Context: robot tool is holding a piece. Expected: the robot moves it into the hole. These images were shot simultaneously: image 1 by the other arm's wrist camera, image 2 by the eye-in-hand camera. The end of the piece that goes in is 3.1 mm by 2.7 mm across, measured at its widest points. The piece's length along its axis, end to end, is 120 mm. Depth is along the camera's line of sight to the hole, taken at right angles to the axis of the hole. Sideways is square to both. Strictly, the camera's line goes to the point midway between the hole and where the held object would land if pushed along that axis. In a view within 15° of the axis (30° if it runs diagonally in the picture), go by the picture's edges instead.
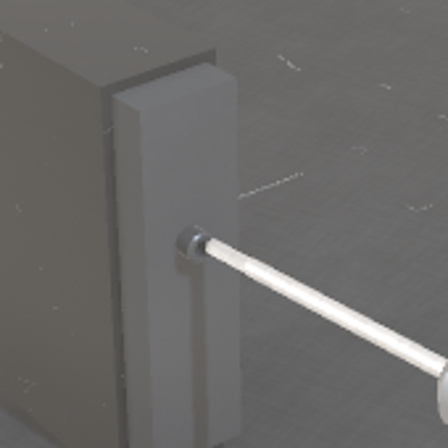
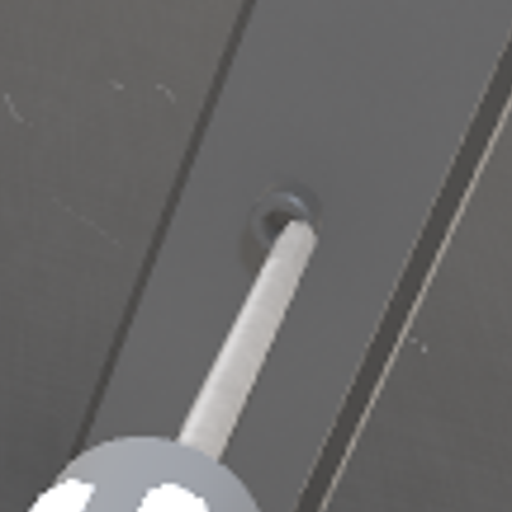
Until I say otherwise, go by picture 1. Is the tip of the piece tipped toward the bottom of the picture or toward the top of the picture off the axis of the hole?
Down

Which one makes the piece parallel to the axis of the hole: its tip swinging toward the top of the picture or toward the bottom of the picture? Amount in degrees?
Up, 3.5°

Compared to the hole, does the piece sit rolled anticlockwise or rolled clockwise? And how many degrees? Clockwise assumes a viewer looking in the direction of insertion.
Can't tell exactly from this view: somewhere between 11.0° anticlockwise and 43.0° anticlockwise. I'd look again from closer, or from another side.

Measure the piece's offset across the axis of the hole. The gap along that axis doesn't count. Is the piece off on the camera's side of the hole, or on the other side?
the other side

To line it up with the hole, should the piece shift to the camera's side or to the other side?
the camera's side

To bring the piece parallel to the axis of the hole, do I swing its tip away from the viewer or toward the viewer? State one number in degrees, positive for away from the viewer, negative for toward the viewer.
+1.4

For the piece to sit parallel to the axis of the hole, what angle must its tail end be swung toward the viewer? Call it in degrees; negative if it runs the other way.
+1.4
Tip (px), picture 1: [211, 246]
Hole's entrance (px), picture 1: [202, 248]
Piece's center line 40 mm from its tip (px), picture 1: [382, 336]
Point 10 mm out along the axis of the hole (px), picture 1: [238, 272]
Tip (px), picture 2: [298, 237]
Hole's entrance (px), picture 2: [280, 226]
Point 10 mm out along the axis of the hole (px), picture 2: [252, 265]
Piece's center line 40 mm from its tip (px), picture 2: [209, 425]
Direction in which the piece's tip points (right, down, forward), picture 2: [0.10, -0.51, 0.86]
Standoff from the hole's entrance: 0 mm
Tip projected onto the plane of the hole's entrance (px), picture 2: [299, 236]
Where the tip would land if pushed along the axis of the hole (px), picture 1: [210, 245]

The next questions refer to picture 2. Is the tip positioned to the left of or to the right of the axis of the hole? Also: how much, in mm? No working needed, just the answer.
Right, 2 mm
